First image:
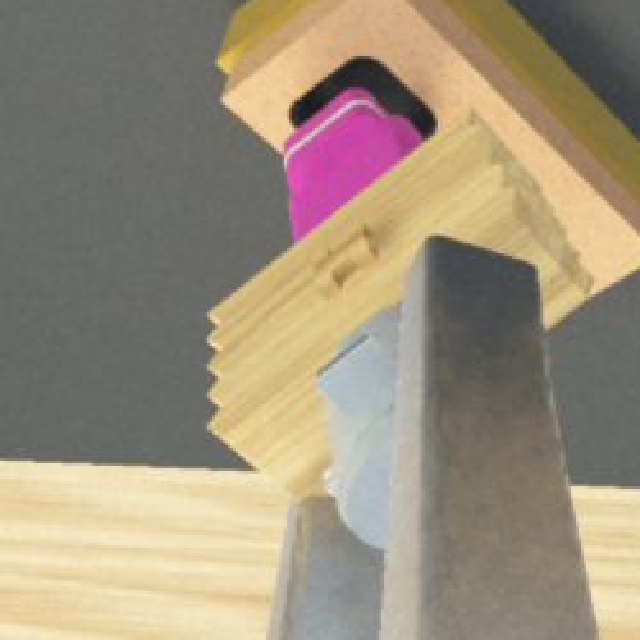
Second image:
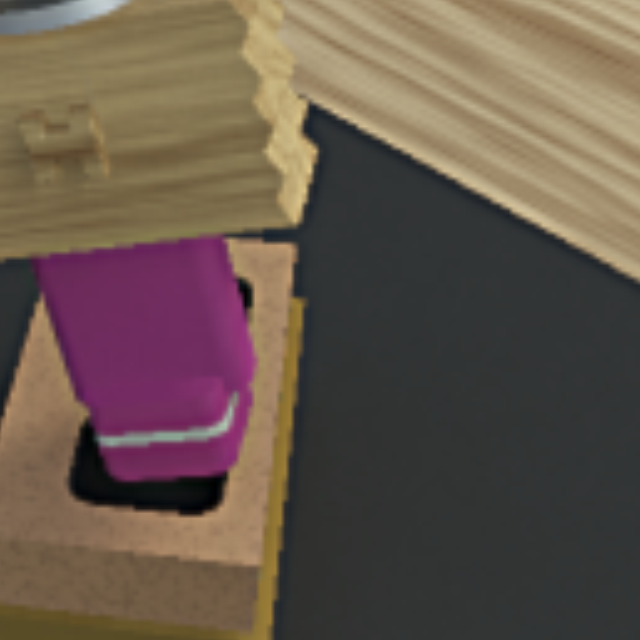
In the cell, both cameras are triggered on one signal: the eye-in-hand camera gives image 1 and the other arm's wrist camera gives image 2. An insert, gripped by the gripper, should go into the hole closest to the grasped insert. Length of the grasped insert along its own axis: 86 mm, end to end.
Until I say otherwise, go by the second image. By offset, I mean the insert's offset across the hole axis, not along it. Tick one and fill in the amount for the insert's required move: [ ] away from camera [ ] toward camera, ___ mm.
Toward camera, 1.0 mm
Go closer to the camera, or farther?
Closer.
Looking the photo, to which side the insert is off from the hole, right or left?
Right
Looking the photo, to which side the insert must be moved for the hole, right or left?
Left
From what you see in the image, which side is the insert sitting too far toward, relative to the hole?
The right
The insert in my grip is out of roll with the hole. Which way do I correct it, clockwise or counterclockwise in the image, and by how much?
Counterclockwise, by 4°.
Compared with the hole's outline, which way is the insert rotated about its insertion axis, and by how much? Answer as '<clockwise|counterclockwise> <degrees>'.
clockwise 4
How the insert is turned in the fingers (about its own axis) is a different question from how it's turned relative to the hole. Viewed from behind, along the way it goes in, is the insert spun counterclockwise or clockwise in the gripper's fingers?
clockwise
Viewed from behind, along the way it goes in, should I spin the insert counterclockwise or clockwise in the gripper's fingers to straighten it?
counterclockwise
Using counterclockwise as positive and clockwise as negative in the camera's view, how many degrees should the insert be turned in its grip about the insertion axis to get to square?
+33°
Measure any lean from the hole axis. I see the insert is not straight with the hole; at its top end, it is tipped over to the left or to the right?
It is tipped to the left.
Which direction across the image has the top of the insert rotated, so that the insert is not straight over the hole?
Left
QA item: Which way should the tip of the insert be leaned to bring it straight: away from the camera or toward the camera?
The tip should be leaned 2° away from the camera.
